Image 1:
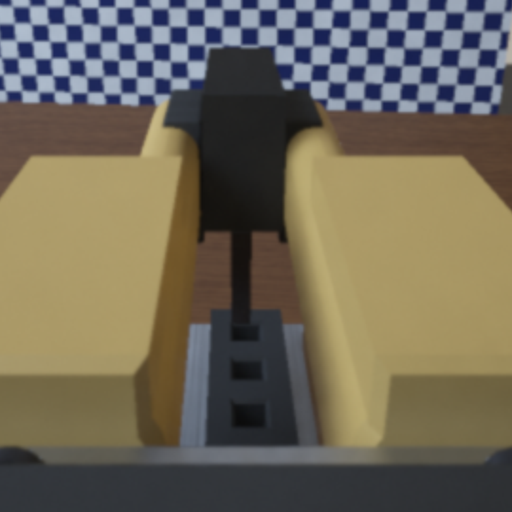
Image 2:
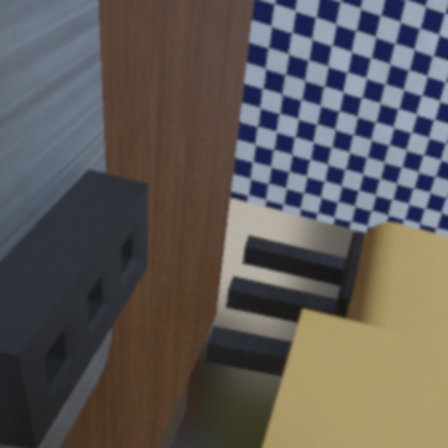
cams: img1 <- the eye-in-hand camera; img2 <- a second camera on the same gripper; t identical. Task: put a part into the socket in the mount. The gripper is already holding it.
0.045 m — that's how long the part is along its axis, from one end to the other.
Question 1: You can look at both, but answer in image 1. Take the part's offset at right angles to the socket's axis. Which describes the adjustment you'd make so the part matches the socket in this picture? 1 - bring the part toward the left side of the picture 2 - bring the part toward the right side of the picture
2
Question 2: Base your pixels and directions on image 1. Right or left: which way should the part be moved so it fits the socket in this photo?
right
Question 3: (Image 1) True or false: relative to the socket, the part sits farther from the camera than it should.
True
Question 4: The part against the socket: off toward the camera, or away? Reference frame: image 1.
away
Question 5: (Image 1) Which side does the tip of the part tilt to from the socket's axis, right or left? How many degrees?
0°
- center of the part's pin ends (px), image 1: (239, 282)
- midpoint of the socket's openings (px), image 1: (248, 367)
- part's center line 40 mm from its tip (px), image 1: (241, 92)
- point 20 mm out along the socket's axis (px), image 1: (249, 282)
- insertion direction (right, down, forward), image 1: [0.00, 0.94, 0.33]
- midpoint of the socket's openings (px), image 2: (99, 300)
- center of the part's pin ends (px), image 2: (229, 291)
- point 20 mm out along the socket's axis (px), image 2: (245, 331)
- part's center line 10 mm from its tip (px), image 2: (295, 306)
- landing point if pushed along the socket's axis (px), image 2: (115, 266)
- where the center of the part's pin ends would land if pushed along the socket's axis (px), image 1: (238, 348)
